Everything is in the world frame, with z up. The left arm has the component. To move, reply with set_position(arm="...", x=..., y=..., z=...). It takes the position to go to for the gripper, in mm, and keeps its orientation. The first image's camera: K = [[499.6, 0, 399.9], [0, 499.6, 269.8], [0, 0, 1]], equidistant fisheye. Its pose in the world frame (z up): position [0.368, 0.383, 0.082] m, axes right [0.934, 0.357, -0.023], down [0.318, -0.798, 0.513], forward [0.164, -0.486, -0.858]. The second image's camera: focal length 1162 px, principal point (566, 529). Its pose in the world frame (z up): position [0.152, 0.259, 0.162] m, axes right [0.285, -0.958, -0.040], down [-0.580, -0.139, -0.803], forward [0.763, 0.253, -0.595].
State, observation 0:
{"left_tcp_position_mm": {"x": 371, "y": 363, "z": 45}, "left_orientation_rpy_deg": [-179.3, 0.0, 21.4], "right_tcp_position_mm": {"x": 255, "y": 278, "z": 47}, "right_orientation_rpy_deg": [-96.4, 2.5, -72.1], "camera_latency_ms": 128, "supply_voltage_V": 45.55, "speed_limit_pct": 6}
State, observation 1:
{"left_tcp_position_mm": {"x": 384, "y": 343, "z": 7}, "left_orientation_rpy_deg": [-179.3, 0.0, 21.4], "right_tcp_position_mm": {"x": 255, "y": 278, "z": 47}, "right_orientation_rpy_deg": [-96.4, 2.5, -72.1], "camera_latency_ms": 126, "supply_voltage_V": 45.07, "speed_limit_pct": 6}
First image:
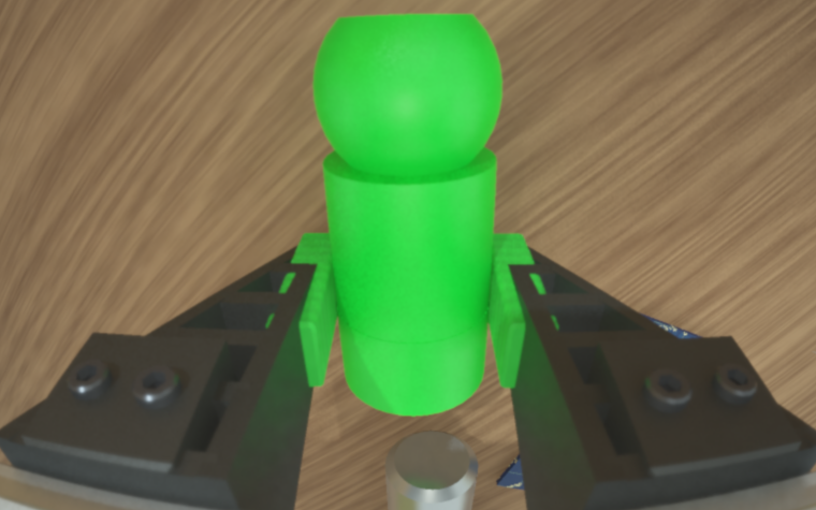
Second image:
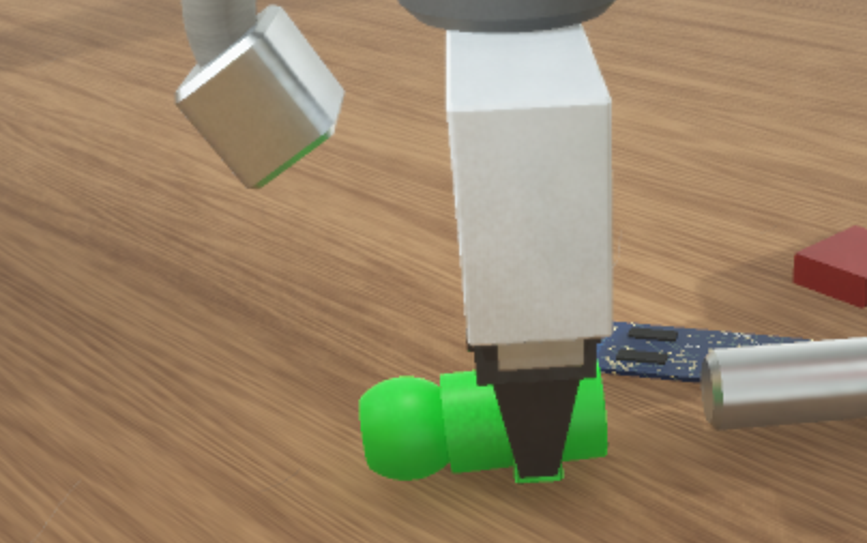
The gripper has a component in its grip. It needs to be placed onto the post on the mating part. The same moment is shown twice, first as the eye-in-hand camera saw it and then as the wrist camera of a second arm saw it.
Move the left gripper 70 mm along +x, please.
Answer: set_position(arm="left", x=454, y=343, z=7)
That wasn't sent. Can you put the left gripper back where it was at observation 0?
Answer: set_position(arm="left", x=371, y=363, z=45)
